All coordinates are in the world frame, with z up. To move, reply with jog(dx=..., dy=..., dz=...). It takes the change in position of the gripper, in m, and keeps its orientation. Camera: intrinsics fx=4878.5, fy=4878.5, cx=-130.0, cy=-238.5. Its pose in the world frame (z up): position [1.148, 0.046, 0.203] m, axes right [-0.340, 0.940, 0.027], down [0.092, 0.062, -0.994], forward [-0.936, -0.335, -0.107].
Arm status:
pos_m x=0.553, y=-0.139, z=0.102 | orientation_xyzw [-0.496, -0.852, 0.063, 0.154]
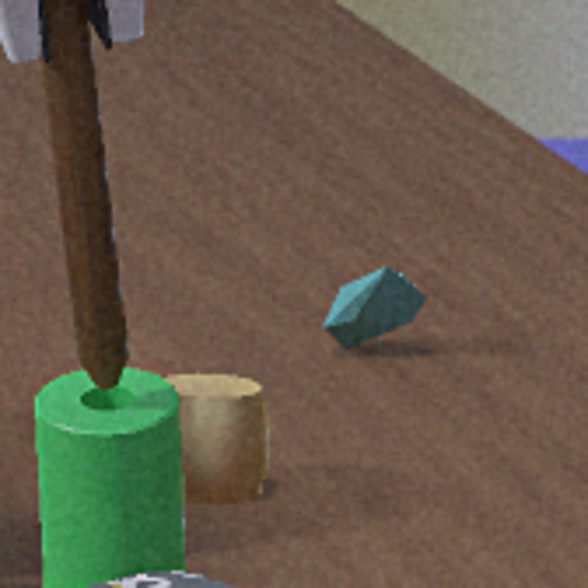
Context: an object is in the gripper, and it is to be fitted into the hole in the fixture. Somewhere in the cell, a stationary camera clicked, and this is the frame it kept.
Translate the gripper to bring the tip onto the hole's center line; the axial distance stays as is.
jog(dx=-0.002, dy=-0.001, dz=0.001)
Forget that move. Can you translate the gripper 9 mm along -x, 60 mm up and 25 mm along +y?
jog(dx=-0.009, dy=0.025, dz=0.060)
